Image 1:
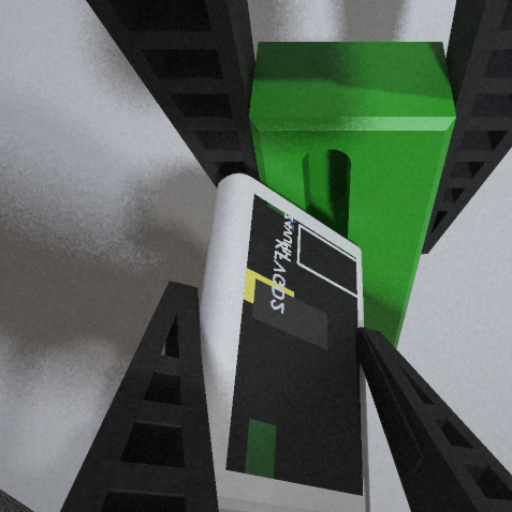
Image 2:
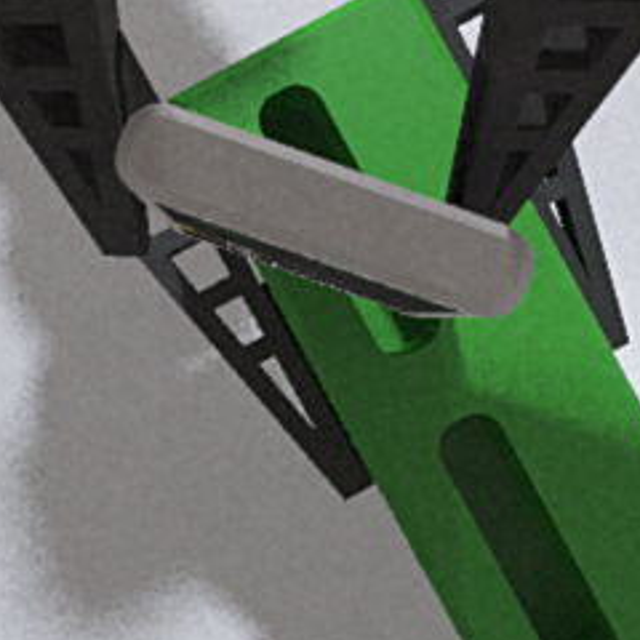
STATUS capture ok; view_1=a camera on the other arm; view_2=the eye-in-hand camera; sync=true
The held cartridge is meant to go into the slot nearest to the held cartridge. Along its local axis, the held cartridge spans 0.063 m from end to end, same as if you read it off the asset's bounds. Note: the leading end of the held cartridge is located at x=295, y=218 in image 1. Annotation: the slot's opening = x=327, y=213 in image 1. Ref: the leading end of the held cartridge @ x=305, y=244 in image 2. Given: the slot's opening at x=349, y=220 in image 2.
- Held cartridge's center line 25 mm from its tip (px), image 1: x=291, y=315
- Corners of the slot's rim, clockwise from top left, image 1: x=301, y=149, x=351, y=149, x=346, y=262, x=309, y=262
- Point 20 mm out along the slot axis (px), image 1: x=326, y=288
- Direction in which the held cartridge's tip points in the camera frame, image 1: [0.00, -0.84, 0.54]
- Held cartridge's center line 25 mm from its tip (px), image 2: x=311, y=233
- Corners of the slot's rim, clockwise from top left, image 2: x=247, y=107, x=308, y=74, x=450, y=332, x=389, y=366
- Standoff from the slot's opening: 1.3 mm
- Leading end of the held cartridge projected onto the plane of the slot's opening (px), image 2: x=305, y=245
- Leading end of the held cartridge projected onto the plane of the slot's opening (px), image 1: x=296, y=214
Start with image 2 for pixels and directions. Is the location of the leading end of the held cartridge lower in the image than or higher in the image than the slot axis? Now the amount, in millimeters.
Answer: 3.6 mm lower
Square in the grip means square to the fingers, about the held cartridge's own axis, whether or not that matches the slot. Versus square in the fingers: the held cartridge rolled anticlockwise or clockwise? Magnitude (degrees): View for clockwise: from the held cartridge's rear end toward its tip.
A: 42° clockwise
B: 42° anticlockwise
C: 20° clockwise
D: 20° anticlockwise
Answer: C
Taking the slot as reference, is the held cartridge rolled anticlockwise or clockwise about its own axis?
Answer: Anticlockwise
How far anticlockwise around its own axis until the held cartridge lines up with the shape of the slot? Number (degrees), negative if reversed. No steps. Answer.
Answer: -42
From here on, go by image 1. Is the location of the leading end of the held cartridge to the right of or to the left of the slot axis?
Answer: Left
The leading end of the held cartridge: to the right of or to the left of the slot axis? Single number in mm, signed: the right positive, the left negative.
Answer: -7.2
